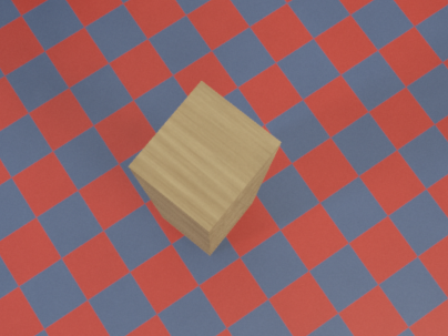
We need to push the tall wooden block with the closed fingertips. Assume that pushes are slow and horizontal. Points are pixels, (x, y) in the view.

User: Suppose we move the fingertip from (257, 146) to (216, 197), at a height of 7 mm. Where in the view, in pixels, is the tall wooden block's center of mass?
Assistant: (206, 189)

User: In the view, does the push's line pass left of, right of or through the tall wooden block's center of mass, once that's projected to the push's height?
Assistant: Through it

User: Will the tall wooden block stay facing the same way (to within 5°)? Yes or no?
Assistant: Yes
